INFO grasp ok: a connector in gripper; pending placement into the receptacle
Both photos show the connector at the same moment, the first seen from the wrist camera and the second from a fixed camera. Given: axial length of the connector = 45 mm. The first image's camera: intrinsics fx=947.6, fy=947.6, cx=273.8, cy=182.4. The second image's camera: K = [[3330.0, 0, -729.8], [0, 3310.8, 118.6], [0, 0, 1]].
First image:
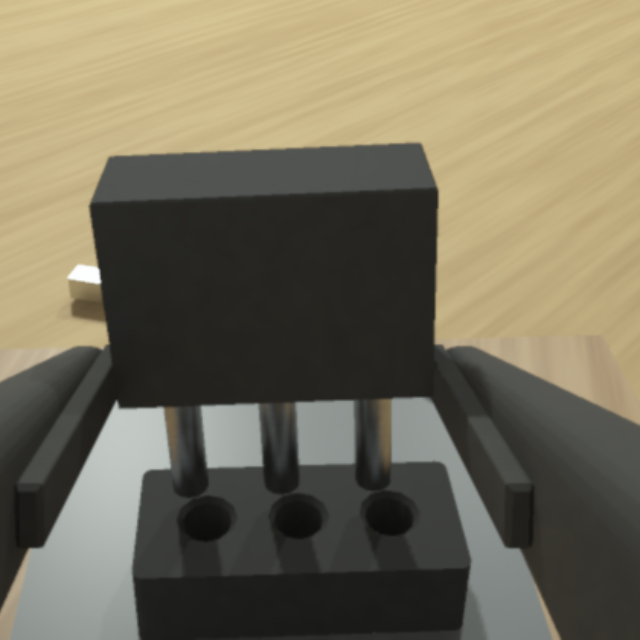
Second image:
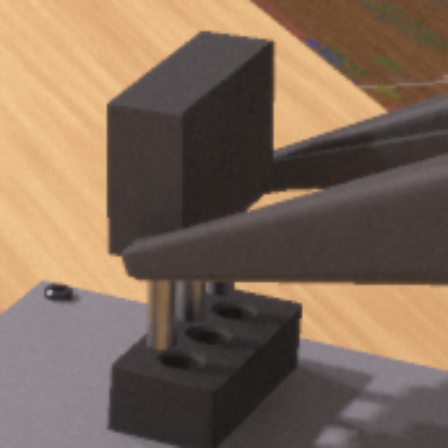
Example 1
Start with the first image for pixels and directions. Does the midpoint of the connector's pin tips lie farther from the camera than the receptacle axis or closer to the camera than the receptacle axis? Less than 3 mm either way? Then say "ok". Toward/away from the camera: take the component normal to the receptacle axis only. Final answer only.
ok

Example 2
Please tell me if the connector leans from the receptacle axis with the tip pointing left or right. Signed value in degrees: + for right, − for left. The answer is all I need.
3

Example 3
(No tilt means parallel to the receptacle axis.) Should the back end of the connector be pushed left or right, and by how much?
Right, 3°

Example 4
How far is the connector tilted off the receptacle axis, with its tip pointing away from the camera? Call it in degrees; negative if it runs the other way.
-3

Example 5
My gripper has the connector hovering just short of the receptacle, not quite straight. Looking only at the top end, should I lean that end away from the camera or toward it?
Toward the camera.

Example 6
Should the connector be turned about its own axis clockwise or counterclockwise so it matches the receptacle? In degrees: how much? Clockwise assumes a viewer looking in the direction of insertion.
Counterclockwise, 2 degrees
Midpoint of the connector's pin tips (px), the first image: (281, 481)
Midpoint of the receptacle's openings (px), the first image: (298, 515)
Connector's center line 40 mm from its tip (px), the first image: (265, 210)
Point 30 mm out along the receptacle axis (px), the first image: (301, 330)
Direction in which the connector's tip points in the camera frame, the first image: [0.05, 0.91, 0.42]
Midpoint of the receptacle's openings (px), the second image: (208, 334)
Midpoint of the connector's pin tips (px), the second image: (191, 316)
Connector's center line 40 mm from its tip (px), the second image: (192, 98)
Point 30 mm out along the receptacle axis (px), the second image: (221, 171)
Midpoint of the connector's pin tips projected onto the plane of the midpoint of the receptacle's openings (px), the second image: (190, 335)
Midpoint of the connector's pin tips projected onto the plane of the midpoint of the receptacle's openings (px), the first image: (281, 501)
